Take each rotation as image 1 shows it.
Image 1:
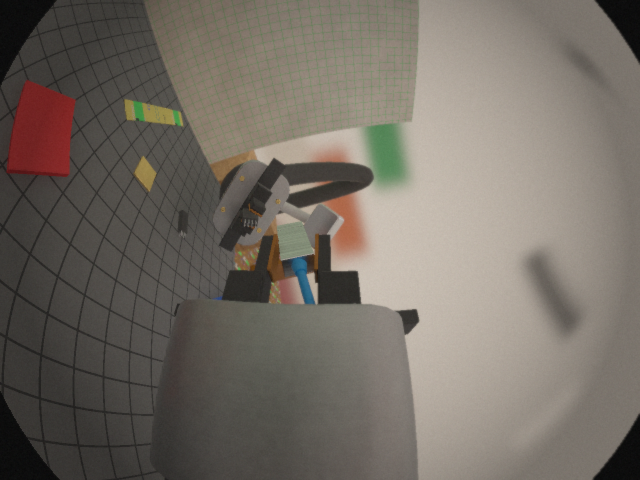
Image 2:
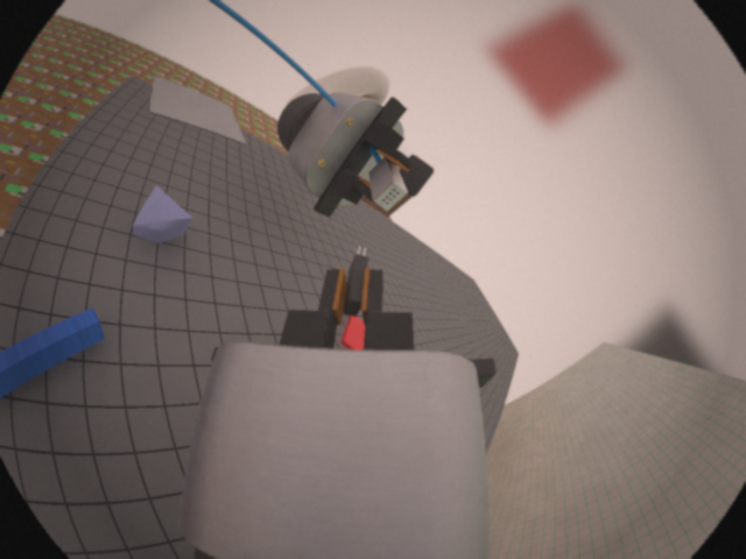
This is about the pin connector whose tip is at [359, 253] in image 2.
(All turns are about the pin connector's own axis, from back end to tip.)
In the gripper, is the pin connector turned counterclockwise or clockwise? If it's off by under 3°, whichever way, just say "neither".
counterclockwise

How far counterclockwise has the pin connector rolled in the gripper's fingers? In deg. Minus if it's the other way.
22.8
